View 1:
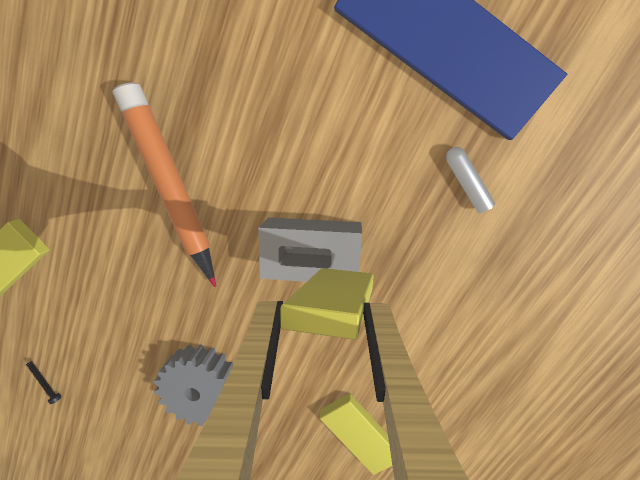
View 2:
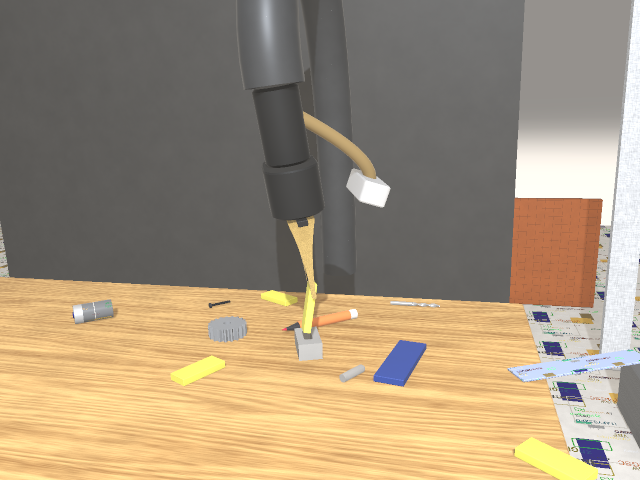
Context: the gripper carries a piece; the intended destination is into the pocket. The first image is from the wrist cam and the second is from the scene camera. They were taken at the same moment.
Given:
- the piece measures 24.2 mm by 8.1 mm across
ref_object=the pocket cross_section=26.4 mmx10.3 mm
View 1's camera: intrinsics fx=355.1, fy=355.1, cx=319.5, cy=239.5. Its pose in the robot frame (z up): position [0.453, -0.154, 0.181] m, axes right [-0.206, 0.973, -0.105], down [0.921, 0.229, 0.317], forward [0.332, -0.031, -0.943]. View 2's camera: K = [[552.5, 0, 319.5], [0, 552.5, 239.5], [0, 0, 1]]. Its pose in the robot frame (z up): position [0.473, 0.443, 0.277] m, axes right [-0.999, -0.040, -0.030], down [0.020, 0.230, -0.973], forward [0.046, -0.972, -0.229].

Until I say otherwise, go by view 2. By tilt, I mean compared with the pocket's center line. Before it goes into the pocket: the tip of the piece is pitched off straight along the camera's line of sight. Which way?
Toward the lens
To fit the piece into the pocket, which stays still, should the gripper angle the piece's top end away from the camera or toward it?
Angle the top end 8 degrees toward the camera.
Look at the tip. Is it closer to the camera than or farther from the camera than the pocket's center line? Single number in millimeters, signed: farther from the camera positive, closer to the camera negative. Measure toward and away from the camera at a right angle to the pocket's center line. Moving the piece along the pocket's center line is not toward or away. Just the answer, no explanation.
-21.3
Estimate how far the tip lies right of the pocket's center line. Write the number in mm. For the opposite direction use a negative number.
-1.5
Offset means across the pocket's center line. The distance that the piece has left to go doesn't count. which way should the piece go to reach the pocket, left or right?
right
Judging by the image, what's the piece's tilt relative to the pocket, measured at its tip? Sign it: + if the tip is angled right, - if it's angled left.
-10°
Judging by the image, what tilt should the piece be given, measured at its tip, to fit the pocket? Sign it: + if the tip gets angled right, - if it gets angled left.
10°
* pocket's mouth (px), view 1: (304, 257)
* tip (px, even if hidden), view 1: (346, 279)
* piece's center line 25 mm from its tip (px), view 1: (336, 294)
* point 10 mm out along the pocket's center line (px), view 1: (301, 265)
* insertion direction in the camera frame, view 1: [0.10, -0.32, 0.94]
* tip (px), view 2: (305, 330)
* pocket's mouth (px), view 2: (307, 334)
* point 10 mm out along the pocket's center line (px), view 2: (306, 326)
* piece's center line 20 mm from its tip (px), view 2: (308, 313)
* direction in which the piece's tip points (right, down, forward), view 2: [-0.14, 0.99, 0.08]
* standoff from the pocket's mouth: 14.3 mm
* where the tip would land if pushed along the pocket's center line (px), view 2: (306, 342)
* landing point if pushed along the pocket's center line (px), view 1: (347, 266)
